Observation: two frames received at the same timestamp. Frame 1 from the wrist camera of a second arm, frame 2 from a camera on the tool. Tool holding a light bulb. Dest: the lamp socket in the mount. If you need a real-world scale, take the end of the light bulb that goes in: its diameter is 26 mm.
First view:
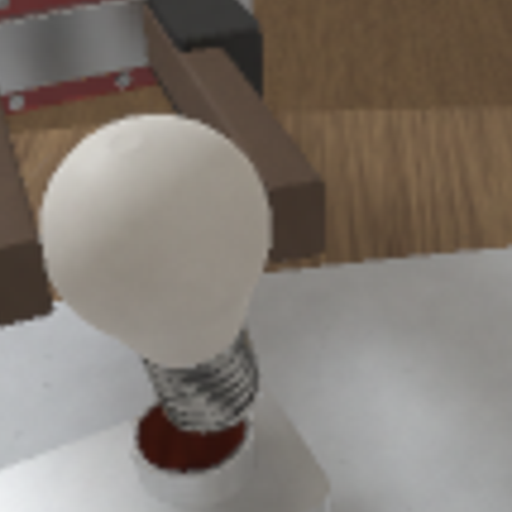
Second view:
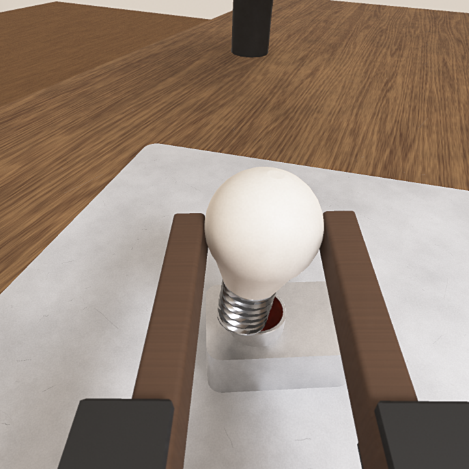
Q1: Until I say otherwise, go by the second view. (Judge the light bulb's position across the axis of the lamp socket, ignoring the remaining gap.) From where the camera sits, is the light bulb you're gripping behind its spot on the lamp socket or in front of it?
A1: In front
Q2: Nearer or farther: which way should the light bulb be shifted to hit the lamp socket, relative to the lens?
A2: Farther
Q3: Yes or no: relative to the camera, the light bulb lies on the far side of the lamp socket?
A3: No
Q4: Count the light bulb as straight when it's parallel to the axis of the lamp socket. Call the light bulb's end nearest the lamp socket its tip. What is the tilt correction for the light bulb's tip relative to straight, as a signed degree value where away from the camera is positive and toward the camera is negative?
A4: +4.4°
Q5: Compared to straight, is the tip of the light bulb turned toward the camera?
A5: Yes
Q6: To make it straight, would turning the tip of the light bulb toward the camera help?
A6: No
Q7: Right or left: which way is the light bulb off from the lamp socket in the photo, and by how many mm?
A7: Left, 7.5 mm
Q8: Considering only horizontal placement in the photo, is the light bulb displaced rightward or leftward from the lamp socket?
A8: It's displaced leftward.
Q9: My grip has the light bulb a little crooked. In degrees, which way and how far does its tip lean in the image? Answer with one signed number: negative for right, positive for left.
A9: 6.6°
